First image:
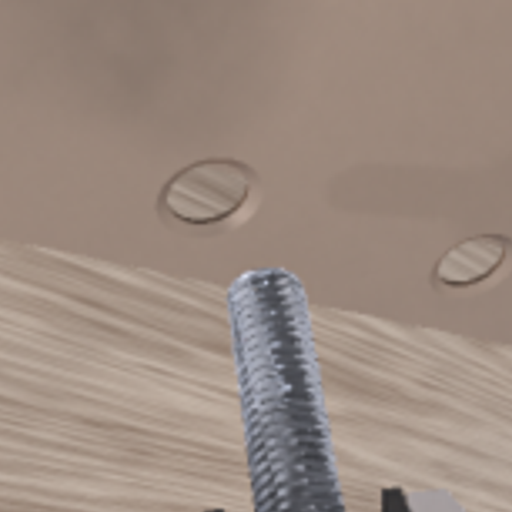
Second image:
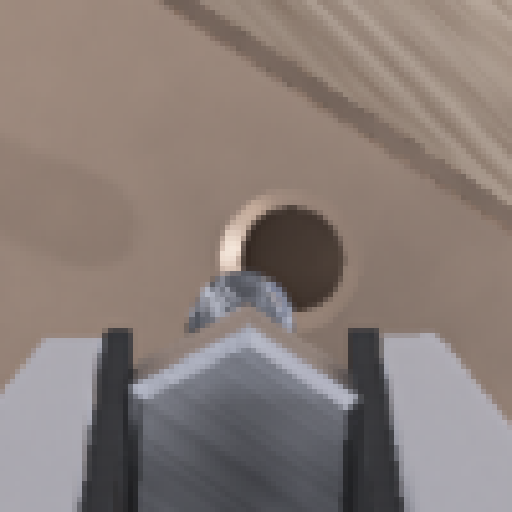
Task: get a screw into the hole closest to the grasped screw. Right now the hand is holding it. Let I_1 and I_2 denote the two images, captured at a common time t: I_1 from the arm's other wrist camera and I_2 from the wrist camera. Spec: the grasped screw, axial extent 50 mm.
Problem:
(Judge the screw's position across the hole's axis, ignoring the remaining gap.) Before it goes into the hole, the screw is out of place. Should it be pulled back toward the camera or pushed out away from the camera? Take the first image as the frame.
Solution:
Pushed out
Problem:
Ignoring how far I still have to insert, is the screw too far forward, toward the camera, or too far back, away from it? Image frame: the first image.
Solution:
It's too far forward.
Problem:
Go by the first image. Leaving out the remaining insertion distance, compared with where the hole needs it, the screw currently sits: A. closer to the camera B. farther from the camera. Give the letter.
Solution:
A
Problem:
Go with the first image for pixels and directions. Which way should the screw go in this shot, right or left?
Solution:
It should go left.
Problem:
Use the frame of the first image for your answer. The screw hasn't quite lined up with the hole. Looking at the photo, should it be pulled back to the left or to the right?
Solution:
It should be pulled back to the left.
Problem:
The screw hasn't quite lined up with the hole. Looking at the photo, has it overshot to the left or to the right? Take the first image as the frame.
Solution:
It has overshot to the right.
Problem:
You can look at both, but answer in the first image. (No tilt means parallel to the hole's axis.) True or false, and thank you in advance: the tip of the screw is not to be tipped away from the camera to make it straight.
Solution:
True
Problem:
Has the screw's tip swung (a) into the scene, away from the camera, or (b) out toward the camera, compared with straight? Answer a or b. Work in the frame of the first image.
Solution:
a
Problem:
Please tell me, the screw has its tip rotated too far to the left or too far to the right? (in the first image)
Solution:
Too far to the right.
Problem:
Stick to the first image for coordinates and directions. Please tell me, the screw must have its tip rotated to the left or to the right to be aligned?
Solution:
To the left.
